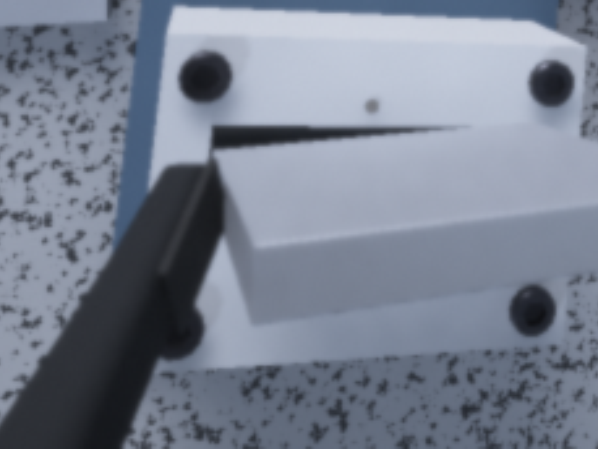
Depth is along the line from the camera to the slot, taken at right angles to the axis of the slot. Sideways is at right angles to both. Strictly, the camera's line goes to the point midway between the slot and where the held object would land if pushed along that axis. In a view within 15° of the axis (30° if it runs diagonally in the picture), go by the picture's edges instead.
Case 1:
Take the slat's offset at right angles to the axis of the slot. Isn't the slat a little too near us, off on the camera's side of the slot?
Yes

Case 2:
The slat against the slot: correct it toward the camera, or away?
away

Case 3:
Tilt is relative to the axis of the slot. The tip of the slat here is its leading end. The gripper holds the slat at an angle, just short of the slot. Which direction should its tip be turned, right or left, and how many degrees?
Right, 6 degrees

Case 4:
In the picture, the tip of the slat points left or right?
left

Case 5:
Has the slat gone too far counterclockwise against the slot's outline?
Yes

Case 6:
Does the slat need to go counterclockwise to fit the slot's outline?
No

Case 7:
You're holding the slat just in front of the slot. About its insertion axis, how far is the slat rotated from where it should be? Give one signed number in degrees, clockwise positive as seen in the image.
-5°

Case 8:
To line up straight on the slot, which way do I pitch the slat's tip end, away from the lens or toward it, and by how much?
Toward the lens, 4°

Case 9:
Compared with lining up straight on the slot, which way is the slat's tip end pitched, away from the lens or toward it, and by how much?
Away from the lens, 4°

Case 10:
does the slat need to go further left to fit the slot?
yes
